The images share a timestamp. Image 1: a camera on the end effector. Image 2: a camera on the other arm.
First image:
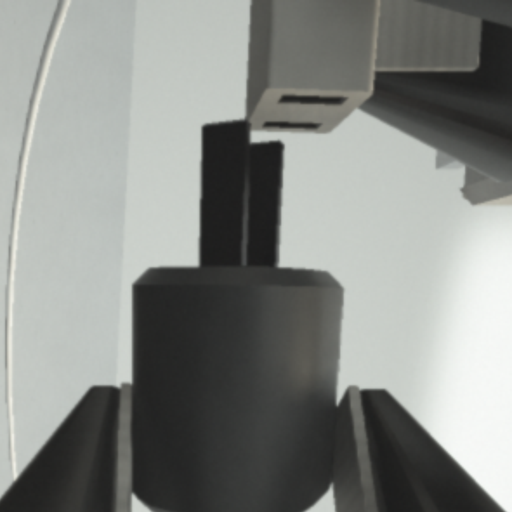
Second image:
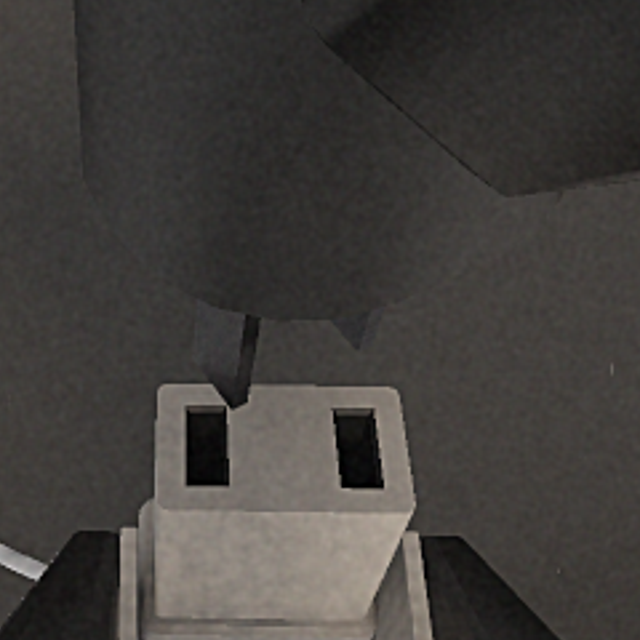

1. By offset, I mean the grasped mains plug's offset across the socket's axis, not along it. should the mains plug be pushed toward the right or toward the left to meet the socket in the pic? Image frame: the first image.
toward the right

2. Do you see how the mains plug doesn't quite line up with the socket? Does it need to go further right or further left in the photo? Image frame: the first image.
It needs to go further right.

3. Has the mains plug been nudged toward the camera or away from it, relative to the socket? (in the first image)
Toward it

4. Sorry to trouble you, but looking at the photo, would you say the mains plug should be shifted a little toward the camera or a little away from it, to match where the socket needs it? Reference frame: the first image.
away

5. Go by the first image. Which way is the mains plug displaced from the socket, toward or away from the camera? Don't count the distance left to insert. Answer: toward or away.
toward
